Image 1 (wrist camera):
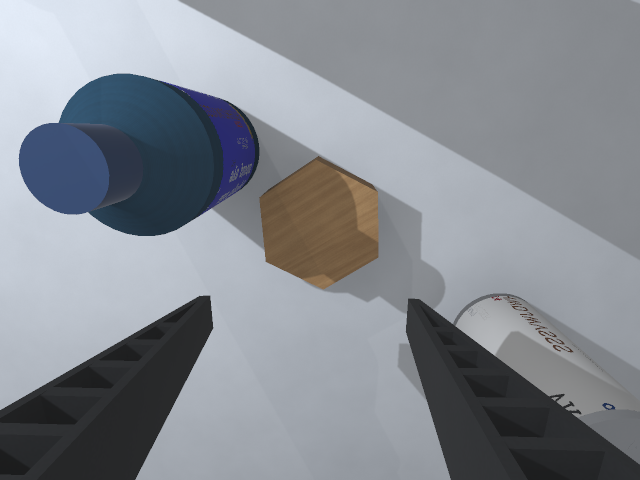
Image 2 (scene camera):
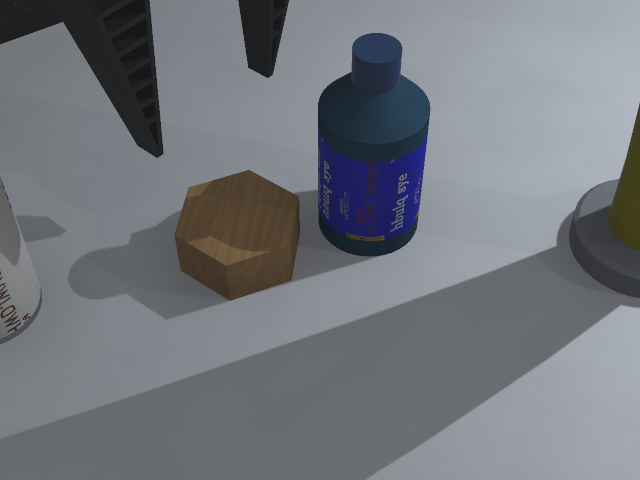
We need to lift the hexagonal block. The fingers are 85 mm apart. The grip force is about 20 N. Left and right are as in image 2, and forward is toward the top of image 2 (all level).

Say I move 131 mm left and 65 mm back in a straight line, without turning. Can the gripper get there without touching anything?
No
